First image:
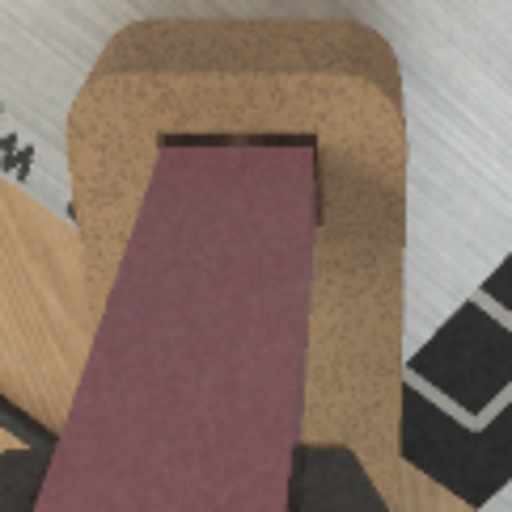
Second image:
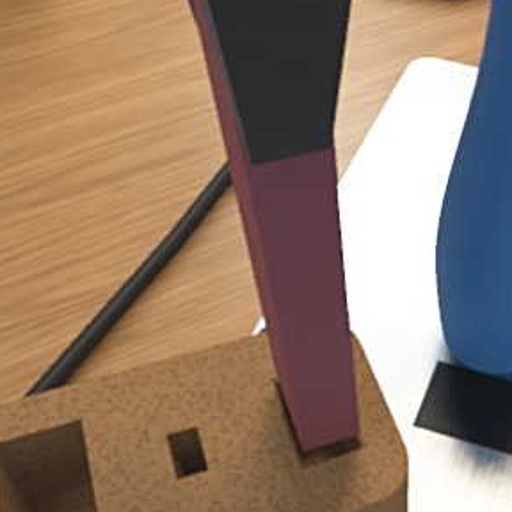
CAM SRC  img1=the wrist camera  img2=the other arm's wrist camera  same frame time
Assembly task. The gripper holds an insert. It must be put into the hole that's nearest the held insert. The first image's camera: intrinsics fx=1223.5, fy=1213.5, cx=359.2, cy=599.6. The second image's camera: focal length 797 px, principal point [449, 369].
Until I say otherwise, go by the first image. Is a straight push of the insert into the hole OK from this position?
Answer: Yes. It's lined up and straight, so slide it straight in.
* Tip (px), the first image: [239, 188]
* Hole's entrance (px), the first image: [242, 179]
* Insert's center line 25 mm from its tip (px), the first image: [228, 246]
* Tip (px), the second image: [316, 400]
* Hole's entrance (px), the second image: [317, 412]
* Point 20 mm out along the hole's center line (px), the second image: [309, 367]
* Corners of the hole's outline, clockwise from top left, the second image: [273, 380], [330, 364], [362, 446], [303, 465]
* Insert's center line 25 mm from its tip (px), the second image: [306, 340]
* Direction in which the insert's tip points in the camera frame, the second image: [-0.05, 0.58, 0.81]
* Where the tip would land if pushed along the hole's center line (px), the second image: [318, 412]
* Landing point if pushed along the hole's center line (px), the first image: [242, 177]
